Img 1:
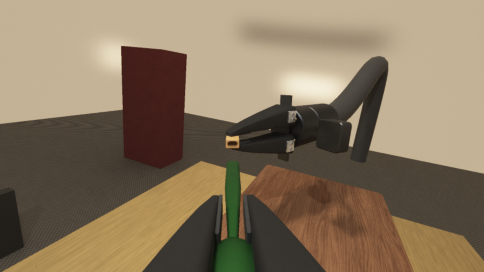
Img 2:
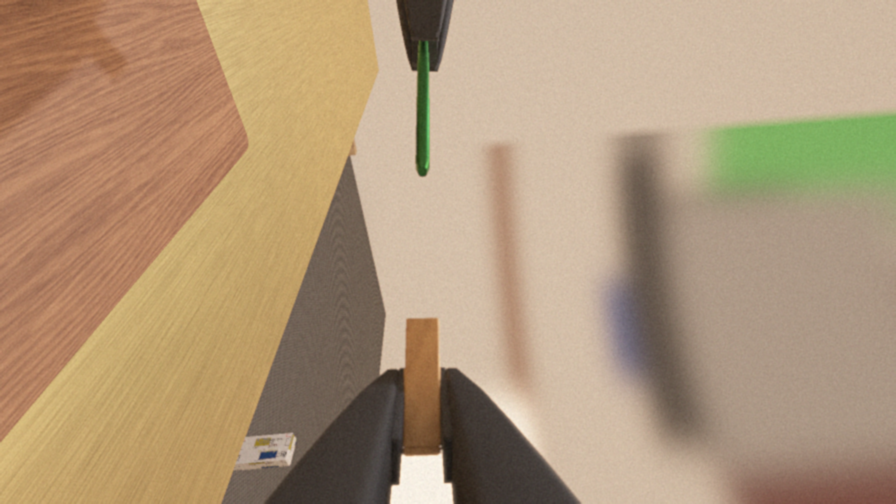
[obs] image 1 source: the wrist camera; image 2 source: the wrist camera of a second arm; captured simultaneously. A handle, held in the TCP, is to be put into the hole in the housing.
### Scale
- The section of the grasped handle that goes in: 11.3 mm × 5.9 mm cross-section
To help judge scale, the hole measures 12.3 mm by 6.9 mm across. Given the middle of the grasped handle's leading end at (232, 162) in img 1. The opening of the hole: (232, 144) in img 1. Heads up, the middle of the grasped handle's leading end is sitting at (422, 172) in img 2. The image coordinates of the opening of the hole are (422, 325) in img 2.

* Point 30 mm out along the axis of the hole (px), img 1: (232, 151)
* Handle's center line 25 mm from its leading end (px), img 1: (232, 173)
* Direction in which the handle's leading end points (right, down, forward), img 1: [-0.05, -0.22, 0.97]
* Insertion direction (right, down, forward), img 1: [-0.05, -0.22, 0.97]
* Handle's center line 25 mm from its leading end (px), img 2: (422, 125)
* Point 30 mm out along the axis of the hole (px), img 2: (423, 244)
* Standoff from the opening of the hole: 63 mm
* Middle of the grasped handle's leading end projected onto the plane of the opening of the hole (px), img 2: (421, 324)
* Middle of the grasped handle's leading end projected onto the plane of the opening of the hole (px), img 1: (232, 144)
